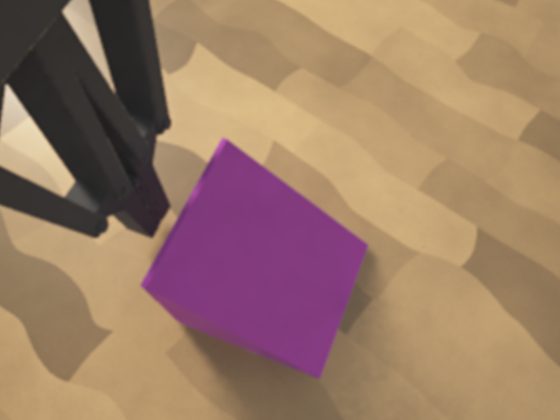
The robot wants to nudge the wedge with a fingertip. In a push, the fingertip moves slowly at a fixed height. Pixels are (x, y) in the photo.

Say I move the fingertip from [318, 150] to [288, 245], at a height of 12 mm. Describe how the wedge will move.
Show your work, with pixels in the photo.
In the photo, it goes mostly down.
The center of mass is at [252, 262].
The push's line passes right of the center of mass.
Pushing down, right of the center of mass, turns it clockwise.
Answer: It slides, and turns clockwise by about 10° (seen from above).
